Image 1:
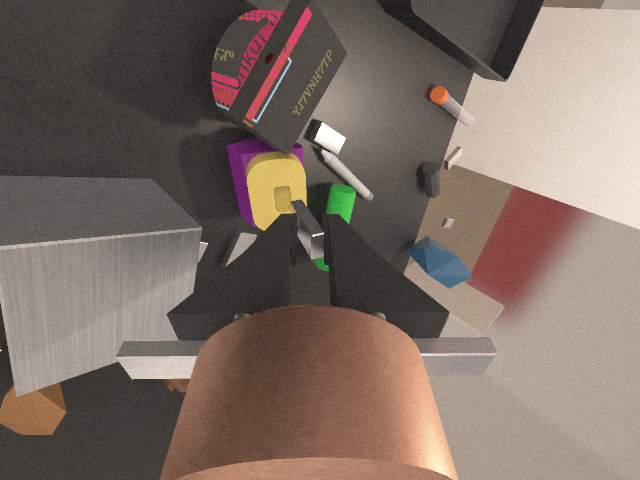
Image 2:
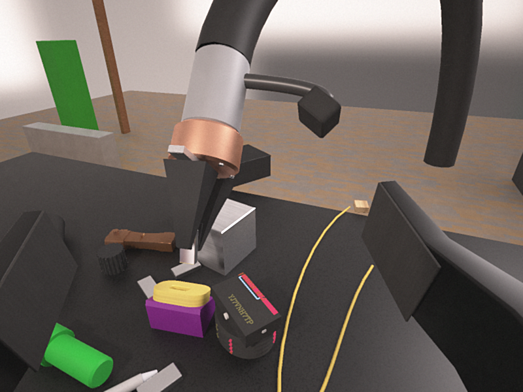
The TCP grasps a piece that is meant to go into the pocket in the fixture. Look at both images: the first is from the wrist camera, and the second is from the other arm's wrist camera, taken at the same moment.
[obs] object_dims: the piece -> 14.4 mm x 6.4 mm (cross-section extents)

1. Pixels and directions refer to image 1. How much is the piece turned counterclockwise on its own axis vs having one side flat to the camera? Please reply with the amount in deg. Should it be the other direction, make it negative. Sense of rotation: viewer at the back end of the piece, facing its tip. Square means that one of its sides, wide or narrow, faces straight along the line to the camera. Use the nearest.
-25
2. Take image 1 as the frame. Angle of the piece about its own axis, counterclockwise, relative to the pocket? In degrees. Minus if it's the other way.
-2
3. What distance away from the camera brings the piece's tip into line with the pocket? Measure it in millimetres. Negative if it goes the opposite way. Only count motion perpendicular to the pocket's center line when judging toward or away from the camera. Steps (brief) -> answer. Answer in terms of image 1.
Image 1: tip at (296, 211), pocket at (282, 200)
Image 2: tip at (188, 262), pocket at (179, 287)
Let g be the gap along the axis, d the offset away from image 1's camera, and s the offset to the right in image 1
s ≈ 5.2 mm
In image 1 it looks 7.4 mm out along the axis: 0.54 g + 0.84 d - 0.02 s = 7.4
In image 2 it looks 21.3 mm out along the axis: 0.95 g + 0.07 d - 0.29 s = 21.3
Solving: g = 24.5 mm, d = -6.8 mm
=> 6.8
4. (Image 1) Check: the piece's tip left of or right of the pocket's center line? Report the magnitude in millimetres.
Right, 5.2 mm
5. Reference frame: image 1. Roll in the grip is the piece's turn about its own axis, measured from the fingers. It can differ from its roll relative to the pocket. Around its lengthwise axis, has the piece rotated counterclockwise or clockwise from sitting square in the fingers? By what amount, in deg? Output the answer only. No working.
Clockwise, 1°
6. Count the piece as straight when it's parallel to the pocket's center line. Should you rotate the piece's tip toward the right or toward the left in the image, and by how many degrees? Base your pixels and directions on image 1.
Toward the right, 8°
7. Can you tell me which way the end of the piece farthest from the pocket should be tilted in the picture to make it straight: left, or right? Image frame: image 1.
Left
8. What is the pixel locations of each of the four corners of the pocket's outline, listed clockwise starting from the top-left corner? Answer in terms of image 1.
(272, 188), (289, 186), (291, 211), (275, 213)
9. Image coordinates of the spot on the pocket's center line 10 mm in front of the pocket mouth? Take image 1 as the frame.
(285, 209)
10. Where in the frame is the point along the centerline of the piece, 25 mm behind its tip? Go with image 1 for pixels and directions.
(314, 240)
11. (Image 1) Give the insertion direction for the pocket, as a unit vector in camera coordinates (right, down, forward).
[-0.24, -0.61, 0.76]
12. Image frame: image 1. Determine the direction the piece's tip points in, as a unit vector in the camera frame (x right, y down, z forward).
[-0.38, -0.58, 0.72]
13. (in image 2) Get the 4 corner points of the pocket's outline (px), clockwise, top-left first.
(168, 287), (173, 285), (191, 287), (186, 290)
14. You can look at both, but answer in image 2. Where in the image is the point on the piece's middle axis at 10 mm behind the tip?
(188, 251)
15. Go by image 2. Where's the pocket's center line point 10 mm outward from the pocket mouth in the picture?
(180, 276)
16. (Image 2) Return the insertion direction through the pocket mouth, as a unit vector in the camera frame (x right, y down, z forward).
[-0.09, 1.00, -0.01]
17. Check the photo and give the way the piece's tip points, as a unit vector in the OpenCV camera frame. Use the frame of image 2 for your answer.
[-0.06, 0.99, 0.14]
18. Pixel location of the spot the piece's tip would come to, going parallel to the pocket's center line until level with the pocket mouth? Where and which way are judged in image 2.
(185, 290)
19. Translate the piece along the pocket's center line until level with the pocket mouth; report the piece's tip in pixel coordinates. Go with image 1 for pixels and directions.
(288, 188)
